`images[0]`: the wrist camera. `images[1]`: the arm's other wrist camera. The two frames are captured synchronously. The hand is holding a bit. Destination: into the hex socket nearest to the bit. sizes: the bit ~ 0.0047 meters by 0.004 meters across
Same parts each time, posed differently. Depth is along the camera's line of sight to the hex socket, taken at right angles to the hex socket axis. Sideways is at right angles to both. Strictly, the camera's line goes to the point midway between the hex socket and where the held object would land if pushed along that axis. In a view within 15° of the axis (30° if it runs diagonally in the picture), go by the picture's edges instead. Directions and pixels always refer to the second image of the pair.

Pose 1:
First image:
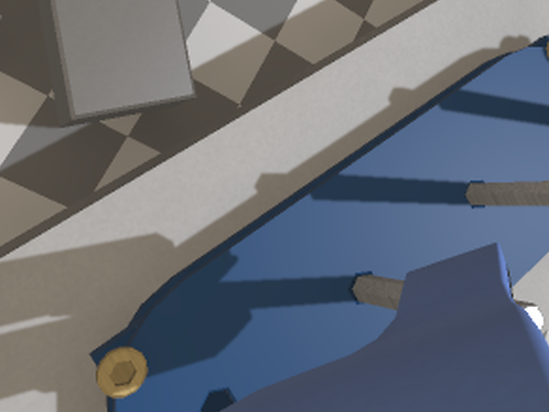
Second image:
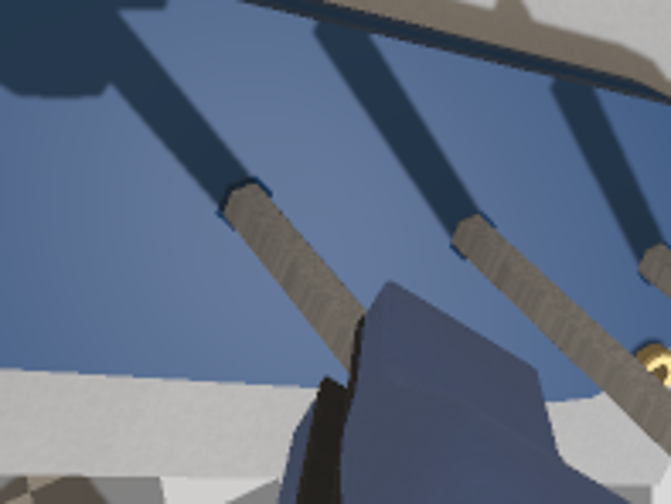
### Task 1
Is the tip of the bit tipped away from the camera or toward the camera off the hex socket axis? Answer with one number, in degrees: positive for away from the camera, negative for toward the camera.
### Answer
0
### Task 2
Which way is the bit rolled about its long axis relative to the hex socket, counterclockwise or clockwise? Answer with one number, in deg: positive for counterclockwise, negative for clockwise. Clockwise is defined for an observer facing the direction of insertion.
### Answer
0
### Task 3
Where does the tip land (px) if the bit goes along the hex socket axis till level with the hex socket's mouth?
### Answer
(244, 203)
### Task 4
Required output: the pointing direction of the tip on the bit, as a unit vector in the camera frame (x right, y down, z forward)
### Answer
[-0.49, -0.30, 0.82]

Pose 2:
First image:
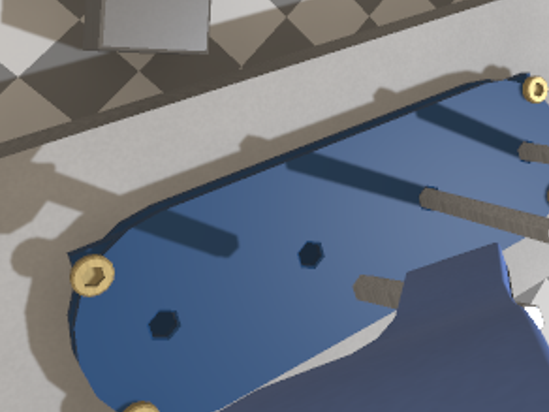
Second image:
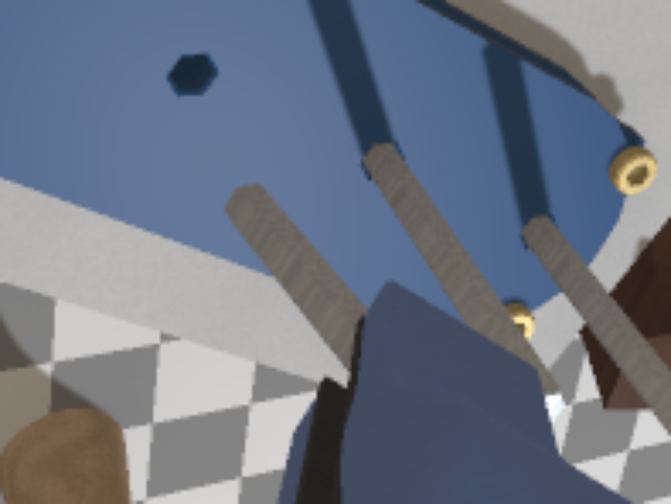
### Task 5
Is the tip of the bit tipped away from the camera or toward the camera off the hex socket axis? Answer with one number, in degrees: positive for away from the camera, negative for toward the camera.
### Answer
4
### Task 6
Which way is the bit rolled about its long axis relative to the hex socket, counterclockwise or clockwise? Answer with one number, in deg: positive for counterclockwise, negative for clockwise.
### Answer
0
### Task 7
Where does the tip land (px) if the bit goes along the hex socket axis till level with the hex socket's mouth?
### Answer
(185, 83)
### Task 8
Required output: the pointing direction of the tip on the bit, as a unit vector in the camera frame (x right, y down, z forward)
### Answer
[-0.49, -0.30, 0.82]

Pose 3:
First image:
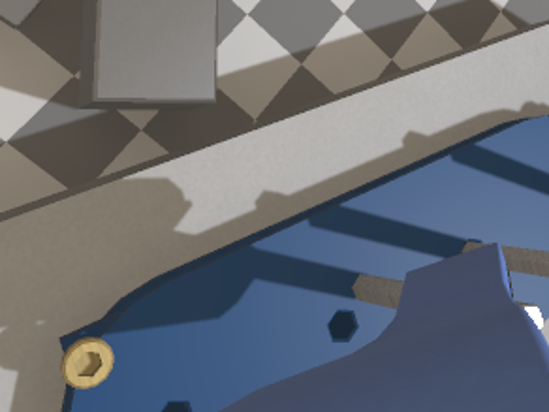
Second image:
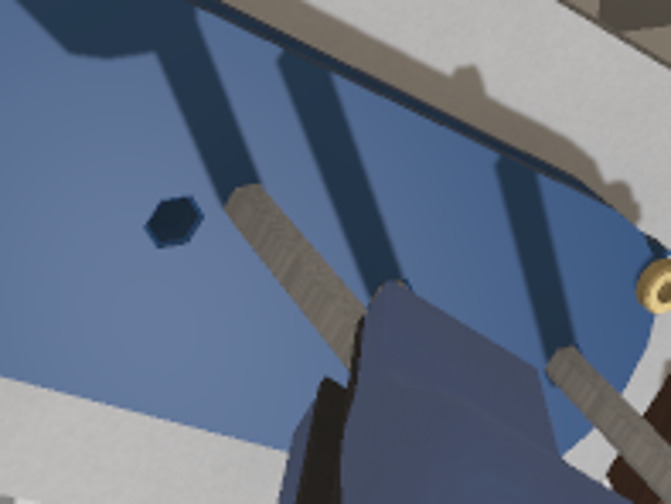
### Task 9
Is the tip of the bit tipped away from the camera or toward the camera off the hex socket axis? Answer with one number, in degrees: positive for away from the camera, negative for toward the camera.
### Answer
1
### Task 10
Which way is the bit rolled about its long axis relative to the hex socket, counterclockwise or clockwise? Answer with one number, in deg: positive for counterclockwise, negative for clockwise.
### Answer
3
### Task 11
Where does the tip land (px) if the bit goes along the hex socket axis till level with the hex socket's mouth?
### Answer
(244, 201)
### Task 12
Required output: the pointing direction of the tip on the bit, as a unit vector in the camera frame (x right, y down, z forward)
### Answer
[-0.49, -0.30, 0.82]

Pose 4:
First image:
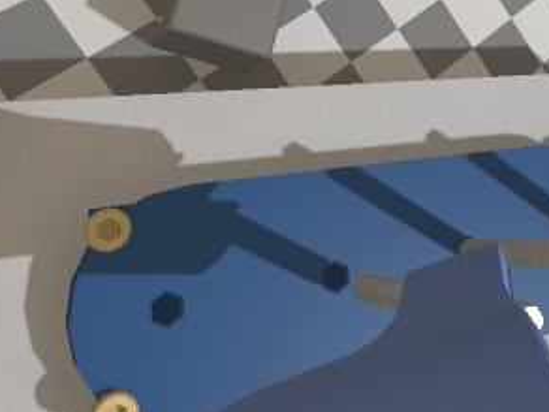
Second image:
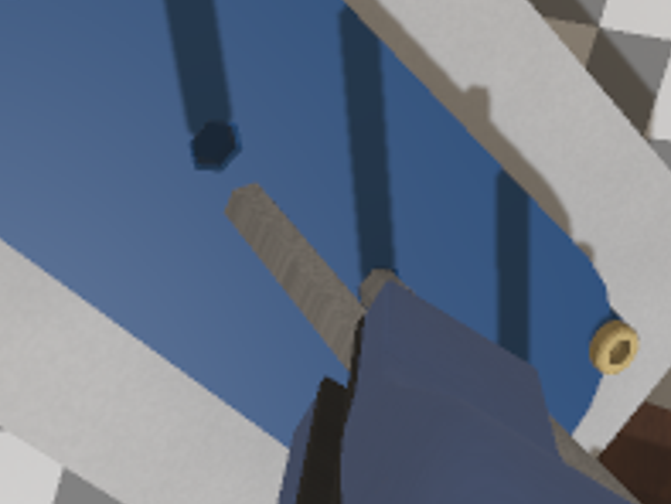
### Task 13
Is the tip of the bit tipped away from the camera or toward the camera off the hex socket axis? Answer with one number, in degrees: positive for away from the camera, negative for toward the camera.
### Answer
-2
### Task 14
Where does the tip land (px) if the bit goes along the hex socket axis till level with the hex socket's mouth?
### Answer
(217, 172)
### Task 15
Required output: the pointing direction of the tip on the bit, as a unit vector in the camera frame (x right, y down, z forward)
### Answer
[-0.49, -0.30, 0.82]
